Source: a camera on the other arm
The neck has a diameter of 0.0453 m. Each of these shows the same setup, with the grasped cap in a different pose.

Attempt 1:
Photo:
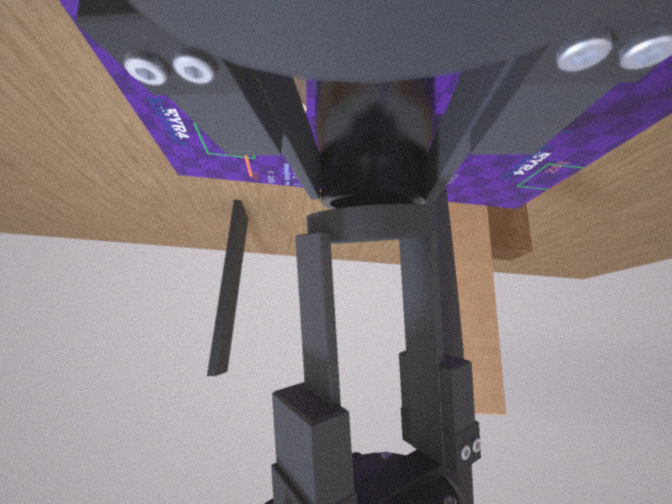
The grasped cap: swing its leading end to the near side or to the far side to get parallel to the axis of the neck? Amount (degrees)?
far side, 4°
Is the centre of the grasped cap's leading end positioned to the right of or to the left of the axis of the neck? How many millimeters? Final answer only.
left, 2 mm
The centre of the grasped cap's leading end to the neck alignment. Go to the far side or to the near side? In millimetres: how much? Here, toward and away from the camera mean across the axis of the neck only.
far side, 8 mm

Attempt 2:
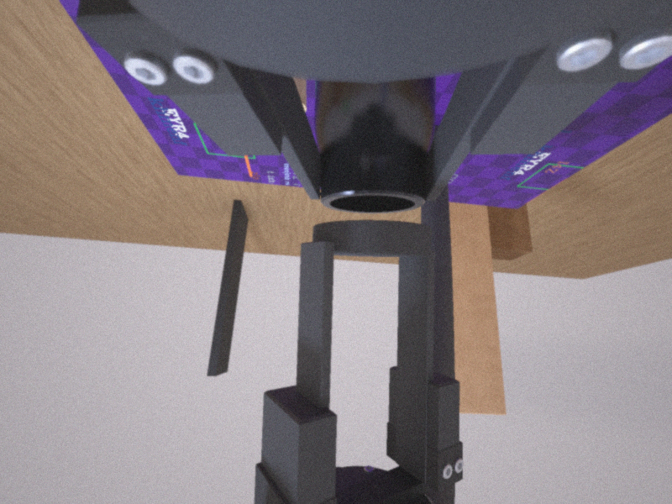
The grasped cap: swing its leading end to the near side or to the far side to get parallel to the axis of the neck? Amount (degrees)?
0°
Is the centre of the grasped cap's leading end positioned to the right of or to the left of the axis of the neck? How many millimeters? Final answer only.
0 mm
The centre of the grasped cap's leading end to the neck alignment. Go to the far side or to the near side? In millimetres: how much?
0 mm

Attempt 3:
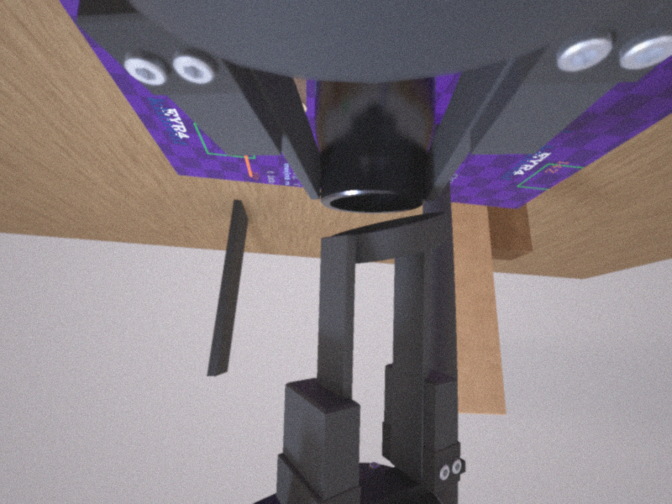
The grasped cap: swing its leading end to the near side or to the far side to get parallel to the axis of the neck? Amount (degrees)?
far side, 12°
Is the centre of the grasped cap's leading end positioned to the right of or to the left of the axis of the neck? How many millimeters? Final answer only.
right, 6 mm
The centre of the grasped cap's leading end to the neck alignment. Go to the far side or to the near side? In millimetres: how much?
near side, 2 mm

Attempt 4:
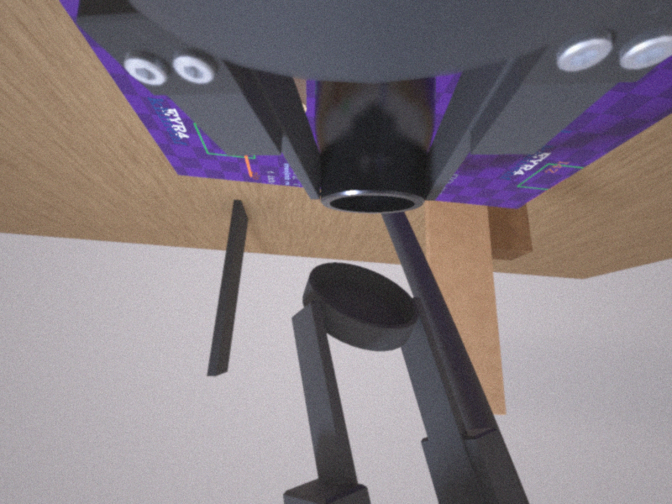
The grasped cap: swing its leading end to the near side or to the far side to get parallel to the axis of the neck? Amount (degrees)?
far side, 24°
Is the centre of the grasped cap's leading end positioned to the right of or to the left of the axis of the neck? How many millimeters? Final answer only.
left, 2 mm
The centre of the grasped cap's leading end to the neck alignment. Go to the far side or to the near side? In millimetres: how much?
near side, 3 mm
